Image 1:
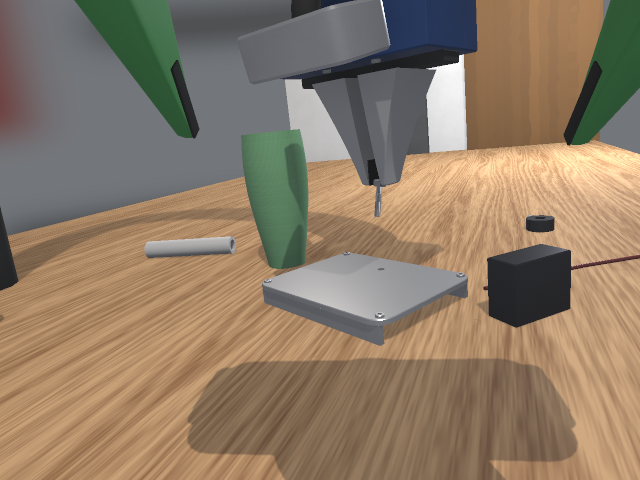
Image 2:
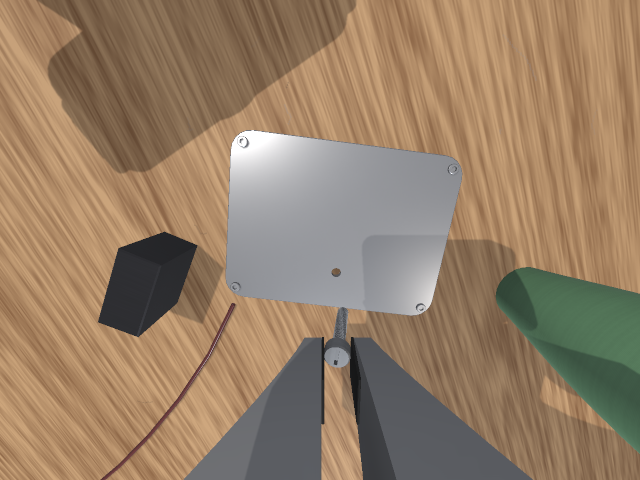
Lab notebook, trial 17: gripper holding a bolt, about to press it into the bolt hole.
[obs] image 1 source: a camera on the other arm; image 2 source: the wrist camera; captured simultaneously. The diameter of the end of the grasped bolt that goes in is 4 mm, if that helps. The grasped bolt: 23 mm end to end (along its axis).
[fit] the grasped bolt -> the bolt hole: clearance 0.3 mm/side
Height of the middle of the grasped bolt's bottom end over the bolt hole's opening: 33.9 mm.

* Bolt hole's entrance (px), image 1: (380, 269)
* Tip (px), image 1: (377, 216)
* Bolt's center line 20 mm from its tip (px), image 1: (379, 184)
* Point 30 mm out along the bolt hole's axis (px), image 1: (377, 222)
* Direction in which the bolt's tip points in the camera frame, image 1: [-0.05, 0.96, 0.28]
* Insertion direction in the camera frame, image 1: [0.10, 0.97, 0.22]
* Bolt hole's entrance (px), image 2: (336, 272)
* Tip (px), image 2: (342, 311)
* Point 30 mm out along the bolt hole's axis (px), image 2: (340, 302)
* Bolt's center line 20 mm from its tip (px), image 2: (337, 350)
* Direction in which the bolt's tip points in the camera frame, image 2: [0.15, -0.27, 0.95]
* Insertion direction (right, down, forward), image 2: [0.00, -0.23, 0.97]
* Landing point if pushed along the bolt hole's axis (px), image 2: (337, 275)
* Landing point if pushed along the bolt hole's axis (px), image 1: (381, 268)
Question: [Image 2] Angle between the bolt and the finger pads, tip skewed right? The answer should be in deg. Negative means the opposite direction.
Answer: 9
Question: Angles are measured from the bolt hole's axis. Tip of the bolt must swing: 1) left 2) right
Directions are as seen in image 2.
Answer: 1
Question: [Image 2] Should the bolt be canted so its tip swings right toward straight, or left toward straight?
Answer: Left
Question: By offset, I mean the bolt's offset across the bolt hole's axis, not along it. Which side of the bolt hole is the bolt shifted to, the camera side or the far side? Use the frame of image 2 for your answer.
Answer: The far side, 1.6 mm.
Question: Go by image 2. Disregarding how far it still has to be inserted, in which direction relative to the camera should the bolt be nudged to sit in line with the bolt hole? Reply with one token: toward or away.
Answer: toward
